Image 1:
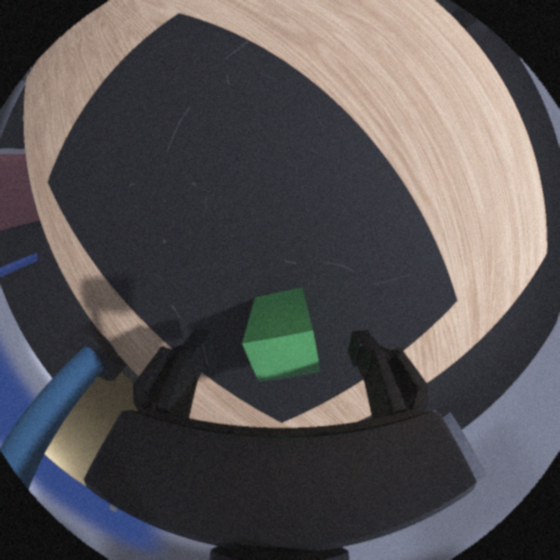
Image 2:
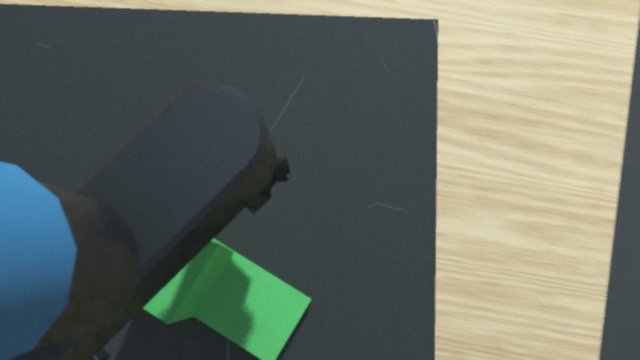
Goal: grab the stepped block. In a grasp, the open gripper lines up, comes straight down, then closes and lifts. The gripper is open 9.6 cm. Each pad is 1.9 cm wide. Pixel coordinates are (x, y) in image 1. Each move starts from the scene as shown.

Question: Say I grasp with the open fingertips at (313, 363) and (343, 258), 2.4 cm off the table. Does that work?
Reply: No

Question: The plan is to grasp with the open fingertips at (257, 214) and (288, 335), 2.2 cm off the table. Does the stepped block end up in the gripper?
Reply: No

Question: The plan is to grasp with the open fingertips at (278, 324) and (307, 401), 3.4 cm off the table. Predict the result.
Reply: A finger hits the stepped block on the way in.
